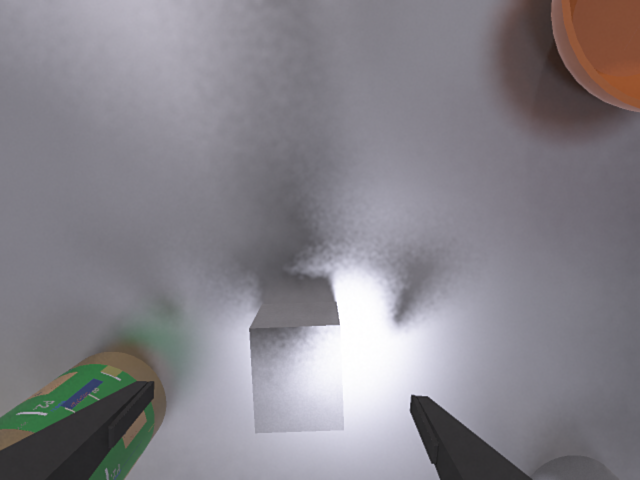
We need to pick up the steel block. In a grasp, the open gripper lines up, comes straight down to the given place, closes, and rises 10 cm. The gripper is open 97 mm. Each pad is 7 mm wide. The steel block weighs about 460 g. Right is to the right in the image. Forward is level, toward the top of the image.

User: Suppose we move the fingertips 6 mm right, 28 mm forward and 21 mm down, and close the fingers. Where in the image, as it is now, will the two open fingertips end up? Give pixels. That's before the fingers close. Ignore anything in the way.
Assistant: [186, 302] and [415, 315]

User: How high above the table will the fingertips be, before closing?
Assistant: 26 mm

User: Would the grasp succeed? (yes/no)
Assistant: no
